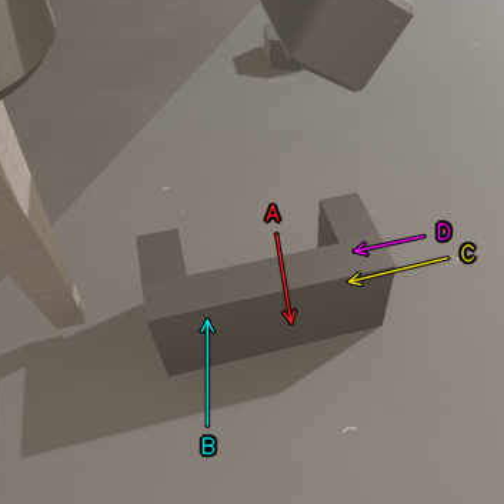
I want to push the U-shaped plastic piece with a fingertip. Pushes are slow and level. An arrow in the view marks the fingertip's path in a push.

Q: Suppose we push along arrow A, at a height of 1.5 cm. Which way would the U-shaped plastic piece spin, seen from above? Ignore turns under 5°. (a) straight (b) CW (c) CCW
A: b
